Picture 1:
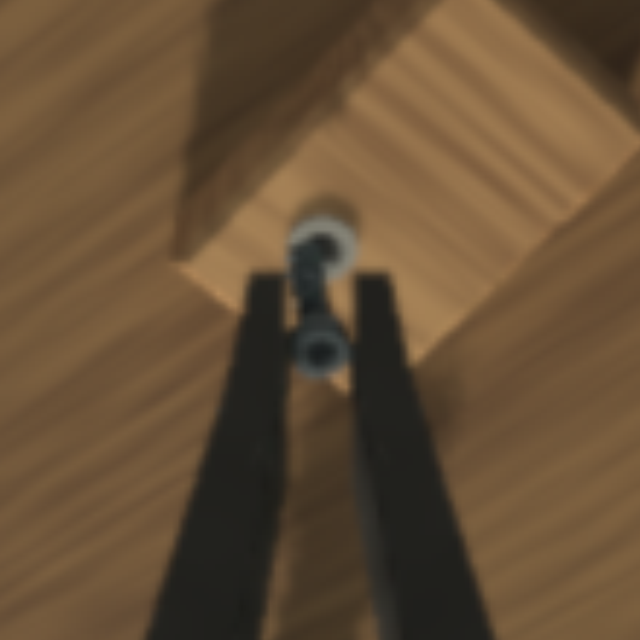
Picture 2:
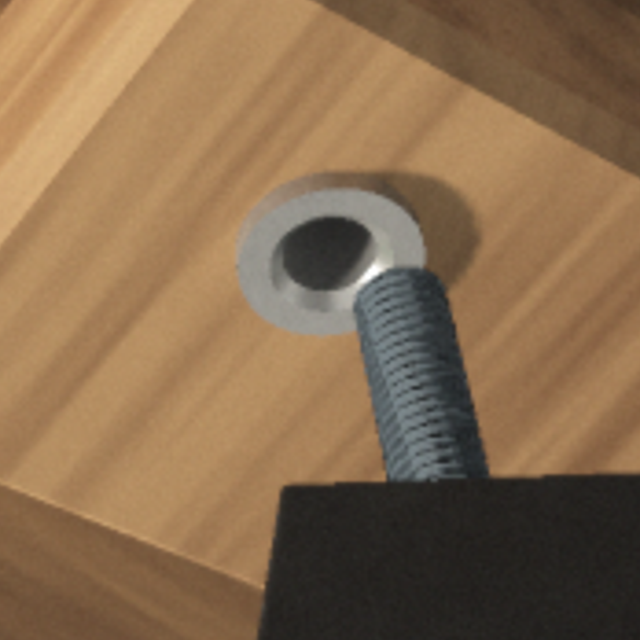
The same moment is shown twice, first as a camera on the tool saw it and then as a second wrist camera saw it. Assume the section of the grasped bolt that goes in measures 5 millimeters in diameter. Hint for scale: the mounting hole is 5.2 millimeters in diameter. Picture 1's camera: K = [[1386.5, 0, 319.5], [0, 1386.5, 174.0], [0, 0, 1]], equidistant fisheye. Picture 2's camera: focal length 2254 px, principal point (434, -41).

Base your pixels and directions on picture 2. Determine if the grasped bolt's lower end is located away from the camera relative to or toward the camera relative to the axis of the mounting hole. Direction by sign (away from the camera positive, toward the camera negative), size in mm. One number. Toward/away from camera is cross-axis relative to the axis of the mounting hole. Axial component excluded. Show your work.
Picture 2: tip at (399, 298), mounting hole at (331, 263)
Picture 1: tip at (303, 256), mounting hole at (322, 250)
Let g be the gap along the axis, d the offset away from picture 2's camera, and s the offset to the right in picture 2
s ≈ 3.1 mm
In picture 2 it looks 2.4 mm out along the axis: 0.65 g + 0.76 d - 0.01 s = 2.4
In picture 1 it looks -2.6 mm across the axis (right is positive): 1.0 d + 0.01 s = -2.6
Solving: g = 6.8 mm, d = -2.6 mm
Final answer: -2.6
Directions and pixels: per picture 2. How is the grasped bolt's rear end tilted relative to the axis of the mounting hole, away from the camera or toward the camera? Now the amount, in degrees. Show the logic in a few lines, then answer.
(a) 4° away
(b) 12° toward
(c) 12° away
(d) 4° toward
If it were straight, the grasped bolt would be seen about 41° from end-on
It's seen about 45° from end-on
Its rear end leans 45 - 41 = 4° away from the camera, so its tip points toward the camera
Final answer: a
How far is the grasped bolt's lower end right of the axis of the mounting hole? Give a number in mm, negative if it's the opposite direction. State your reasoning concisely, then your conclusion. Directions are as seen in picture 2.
Tip at (399, 298), mounting hole at (331, 263)
Gap along the axis ≈ 7.0 mm
Pushed straight in, it lands at (380, 214)
Its miss has a component of 57.8 px right
Scale that way ≈ 18.43 px/mm
Offset = 57.8 / 18.43 = 3.1 mm
Final answer: 3.1
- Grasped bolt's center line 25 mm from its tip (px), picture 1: (321, 352)
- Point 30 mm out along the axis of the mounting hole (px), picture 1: (331, 364)
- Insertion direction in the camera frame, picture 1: [-0.04, -0.42, 0.91]
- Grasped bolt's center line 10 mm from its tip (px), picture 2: (431, 443)
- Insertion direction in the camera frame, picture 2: [-0.16, -0.53, 0.84]
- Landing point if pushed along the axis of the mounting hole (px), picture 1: (302, 232)
